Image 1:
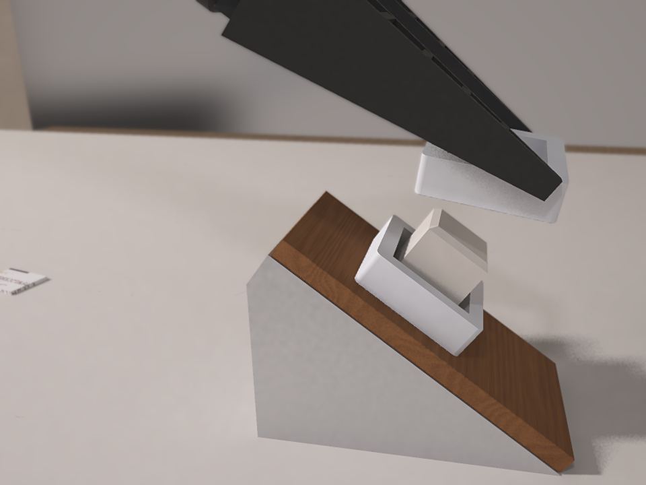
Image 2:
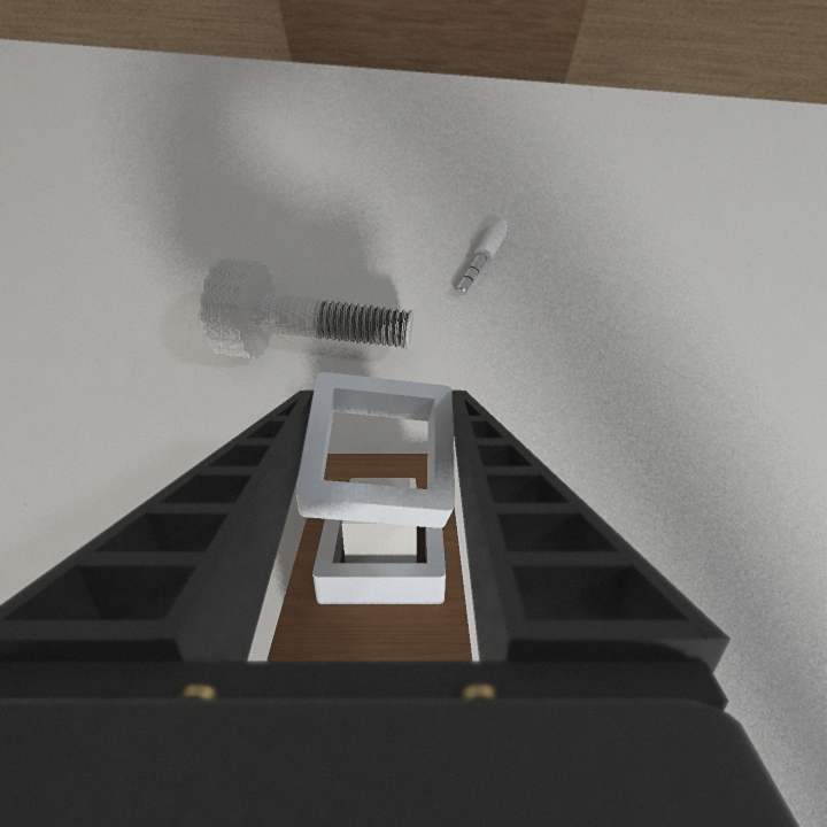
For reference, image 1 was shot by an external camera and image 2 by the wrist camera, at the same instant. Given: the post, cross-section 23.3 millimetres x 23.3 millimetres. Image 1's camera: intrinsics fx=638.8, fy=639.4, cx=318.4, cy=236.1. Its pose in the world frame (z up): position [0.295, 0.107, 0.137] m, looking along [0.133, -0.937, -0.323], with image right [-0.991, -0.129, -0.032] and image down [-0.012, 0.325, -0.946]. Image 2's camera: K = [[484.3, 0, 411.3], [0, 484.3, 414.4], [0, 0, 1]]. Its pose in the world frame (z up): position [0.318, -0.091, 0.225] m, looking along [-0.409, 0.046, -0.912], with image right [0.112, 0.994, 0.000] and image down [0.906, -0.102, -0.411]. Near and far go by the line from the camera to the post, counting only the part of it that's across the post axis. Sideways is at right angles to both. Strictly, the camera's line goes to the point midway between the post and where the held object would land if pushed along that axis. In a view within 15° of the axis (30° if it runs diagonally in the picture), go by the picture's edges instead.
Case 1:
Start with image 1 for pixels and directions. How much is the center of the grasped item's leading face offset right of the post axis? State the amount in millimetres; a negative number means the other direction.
-5
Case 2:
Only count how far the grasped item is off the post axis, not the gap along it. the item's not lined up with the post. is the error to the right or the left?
to the left
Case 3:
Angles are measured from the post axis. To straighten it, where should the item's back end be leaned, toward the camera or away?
It should be leaned away from the camera.
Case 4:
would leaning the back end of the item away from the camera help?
yes
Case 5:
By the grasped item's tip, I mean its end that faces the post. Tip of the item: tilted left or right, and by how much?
Right by 24°
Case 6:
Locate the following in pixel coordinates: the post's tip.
(463, 234)
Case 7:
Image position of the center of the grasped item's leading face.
(487, 183)
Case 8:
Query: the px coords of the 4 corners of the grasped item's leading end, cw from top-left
(432, 149), (552, 173), (556, 225), (413, 193)
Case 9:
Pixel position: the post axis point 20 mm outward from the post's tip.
(504, 188)
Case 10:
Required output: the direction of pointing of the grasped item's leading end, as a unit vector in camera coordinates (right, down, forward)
[-0.11, 0.87, 0.48]
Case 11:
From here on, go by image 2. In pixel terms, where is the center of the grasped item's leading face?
(378, 457)
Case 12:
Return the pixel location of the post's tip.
(381, 495)
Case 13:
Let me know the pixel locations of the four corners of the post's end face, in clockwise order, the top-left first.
(354, 477), (410, 477), (410, 514), (348, 514)
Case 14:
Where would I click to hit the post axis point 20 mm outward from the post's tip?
(379, 444)
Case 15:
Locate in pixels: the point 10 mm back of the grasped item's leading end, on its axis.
(380, 440)
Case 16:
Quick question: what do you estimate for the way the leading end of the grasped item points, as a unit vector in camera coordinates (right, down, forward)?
[-0.13, 0.56, 0.82]
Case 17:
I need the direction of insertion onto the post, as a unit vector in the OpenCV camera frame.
[0.00, 0.87, 0.49]
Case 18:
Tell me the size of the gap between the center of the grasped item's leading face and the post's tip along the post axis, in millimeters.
18 mm
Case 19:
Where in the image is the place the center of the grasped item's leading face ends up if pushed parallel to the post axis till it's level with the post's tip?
(379, 505)
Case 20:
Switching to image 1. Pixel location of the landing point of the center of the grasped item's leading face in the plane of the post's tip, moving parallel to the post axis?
(451, 225)
